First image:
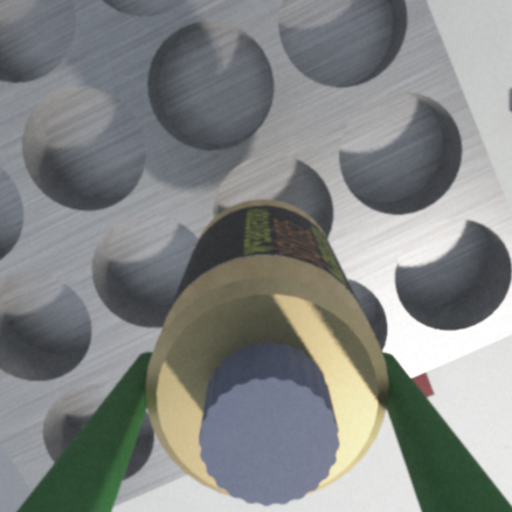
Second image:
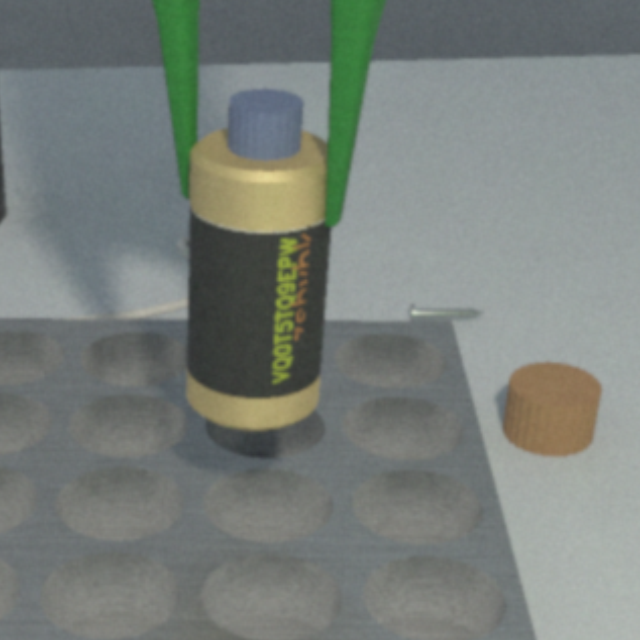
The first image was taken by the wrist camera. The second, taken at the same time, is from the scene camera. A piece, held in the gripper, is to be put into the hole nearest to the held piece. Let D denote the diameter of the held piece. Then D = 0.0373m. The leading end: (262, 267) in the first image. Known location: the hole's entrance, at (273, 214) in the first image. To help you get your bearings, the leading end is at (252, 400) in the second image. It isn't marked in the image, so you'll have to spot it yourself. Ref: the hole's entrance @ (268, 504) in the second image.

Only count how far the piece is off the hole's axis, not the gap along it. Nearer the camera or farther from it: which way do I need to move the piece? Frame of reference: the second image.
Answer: Farther from it.

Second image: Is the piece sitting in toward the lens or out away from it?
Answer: in

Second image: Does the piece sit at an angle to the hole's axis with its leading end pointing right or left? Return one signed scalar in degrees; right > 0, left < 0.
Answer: -1

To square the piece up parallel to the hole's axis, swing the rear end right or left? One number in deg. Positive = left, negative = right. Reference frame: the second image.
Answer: 1

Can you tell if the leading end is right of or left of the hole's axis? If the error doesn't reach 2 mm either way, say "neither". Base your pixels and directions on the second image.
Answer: Left

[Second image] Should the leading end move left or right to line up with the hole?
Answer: Right

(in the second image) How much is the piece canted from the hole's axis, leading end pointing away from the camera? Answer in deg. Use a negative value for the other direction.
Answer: -1
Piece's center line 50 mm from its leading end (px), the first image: (265, 339)
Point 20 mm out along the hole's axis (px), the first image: (274, 229)
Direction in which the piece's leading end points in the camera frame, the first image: [-0.02, -0.21, 0.98]
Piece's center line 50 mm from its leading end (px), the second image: (260, 234)
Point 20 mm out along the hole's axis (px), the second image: (270, 447)
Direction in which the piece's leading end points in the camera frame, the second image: [-0.01, 0.82, 0.57]
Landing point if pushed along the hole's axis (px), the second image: (249, 511)
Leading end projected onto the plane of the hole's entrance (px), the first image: (262, 233)

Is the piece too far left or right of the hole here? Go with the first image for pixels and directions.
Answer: left
